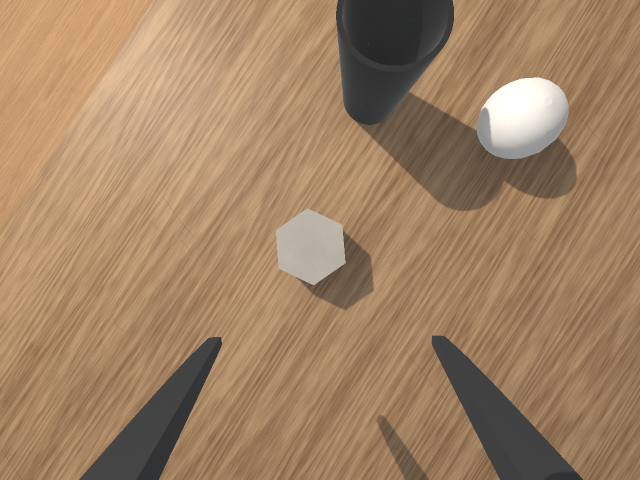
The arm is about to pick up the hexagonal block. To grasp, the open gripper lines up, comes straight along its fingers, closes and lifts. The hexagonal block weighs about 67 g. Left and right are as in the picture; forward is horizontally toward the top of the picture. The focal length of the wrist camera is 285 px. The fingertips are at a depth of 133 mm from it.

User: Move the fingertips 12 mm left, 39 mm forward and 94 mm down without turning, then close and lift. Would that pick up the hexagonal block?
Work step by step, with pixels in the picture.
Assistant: Open fingertips: (250, 253) and (372, 251)
Their height above the table: 23 mm
Way in: clear.
The fingers overlap it by 11 mm from their tips.
Width at the pads: 51 mm
Once gripped, the pads press on it head-on.
Weight: about 67 g
Center of mass: (311, 246)
The pads can hold that.
Answer: Yes.
